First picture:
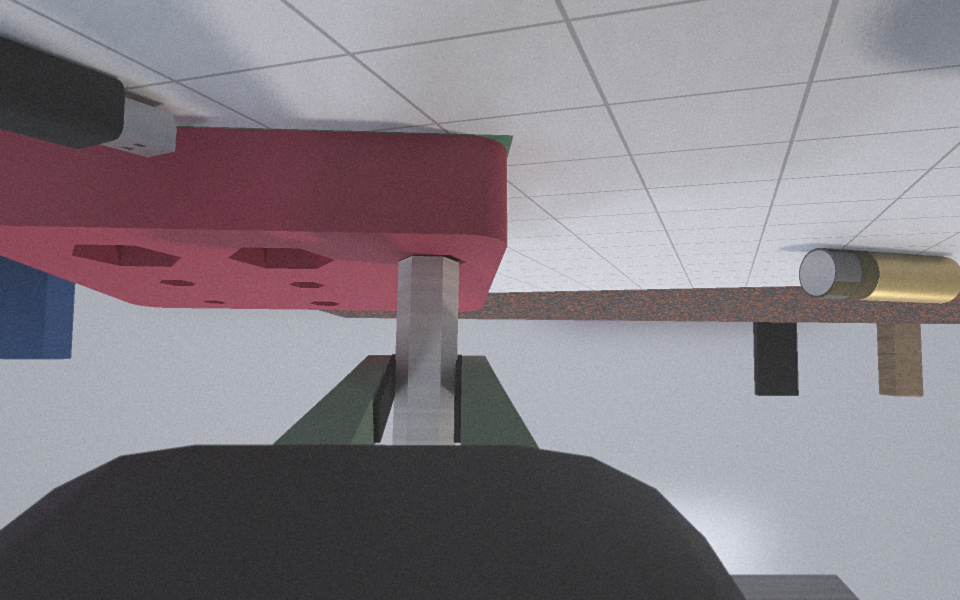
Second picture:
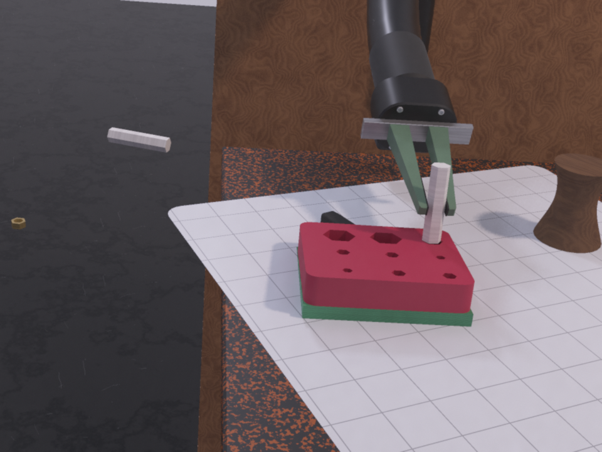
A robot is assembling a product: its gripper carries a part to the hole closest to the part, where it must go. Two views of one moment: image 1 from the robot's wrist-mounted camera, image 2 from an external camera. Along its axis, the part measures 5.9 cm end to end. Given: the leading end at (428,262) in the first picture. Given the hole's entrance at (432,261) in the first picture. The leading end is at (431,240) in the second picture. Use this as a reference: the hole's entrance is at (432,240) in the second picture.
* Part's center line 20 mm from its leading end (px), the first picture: (426,346)
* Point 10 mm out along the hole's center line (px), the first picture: (431,303)
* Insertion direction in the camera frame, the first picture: [0.00, -0.99, 0.17]
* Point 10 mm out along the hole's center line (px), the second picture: (434,228)
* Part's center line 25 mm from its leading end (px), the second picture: (435,209)
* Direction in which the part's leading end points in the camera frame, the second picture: [-0.07, 0.93, 0.36]
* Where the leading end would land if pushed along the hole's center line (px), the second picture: (431,240)
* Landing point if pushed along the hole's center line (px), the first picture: (428,261)
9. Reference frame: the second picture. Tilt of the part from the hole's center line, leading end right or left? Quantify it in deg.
1° right
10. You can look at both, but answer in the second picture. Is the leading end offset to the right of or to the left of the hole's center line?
Left
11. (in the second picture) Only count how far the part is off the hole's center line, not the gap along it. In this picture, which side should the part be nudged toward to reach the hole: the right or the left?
It should be nudged toward the right.
